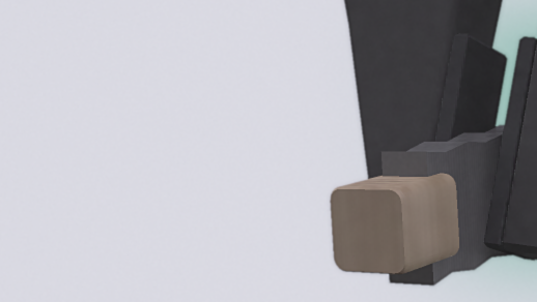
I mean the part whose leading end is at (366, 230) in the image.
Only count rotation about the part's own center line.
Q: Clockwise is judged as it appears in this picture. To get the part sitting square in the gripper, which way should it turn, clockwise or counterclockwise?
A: clockwise

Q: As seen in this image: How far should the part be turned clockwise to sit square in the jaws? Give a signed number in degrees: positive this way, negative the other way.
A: 4.8

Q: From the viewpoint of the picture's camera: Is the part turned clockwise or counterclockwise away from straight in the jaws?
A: counterclockwise

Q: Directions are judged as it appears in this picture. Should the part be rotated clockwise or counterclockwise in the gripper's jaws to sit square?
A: clockwise
